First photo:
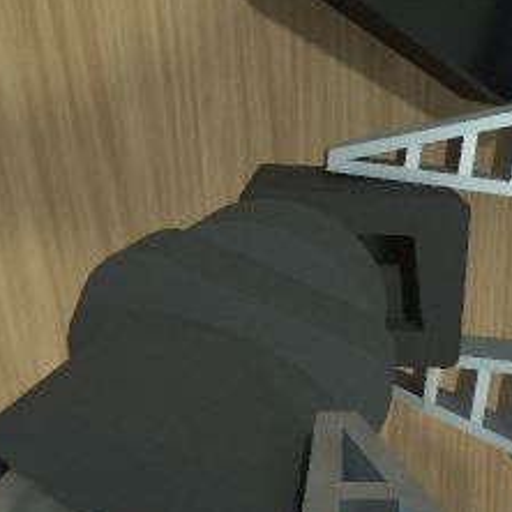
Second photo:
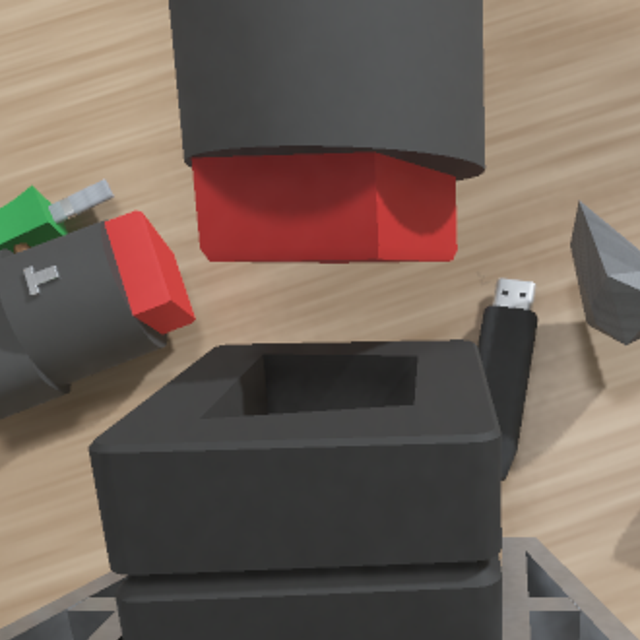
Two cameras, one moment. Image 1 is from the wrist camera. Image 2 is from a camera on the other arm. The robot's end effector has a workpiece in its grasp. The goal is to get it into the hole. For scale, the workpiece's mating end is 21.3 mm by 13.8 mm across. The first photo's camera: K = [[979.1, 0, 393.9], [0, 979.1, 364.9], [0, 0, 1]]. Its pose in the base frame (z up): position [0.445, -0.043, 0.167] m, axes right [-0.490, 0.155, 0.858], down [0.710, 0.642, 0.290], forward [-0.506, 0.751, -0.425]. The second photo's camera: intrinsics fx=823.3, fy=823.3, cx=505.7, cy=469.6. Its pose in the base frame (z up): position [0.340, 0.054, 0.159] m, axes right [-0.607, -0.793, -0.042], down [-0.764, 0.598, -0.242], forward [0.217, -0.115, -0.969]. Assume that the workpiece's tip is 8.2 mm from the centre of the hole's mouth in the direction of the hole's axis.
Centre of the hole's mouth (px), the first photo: (352, 282)
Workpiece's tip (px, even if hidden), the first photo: (289, 282)
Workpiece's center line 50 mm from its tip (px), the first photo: (211, 398)
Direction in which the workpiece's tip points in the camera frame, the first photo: [0.03, -0.28, 0.96]
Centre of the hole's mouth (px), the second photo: (326, 379)
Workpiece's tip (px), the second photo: (348, 261)
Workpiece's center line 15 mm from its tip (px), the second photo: (337, 71)
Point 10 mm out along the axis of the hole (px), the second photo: (316, 248)
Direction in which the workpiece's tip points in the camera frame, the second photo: [0.01, 0.97, 0.23]
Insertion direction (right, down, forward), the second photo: [0.00, 0.94, 0.33]
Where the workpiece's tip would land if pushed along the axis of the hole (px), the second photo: (354, 356)
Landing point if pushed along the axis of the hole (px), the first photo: (291, 270)
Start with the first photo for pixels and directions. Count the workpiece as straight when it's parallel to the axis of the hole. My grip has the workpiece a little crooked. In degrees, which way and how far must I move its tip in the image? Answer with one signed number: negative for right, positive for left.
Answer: 6°
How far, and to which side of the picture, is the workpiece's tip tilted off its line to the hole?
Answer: 6° to the right
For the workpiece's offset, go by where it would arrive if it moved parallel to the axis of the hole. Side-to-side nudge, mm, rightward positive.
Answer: 9 mm
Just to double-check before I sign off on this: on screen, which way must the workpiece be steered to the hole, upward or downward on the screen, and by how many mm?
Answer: Downward, 2 mm
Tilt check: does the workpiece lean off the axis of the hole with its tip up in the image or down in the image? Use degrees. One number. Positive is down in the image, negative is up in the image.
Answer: 0
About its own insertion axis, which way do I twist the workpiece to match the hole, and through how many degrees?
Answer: Counterclockwise, through 22 degrees.
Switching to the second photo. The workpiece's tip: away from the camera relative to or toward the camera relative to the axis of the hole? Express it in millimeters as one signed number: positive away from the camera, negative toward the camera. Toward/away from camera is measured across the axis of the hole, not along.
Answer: 9
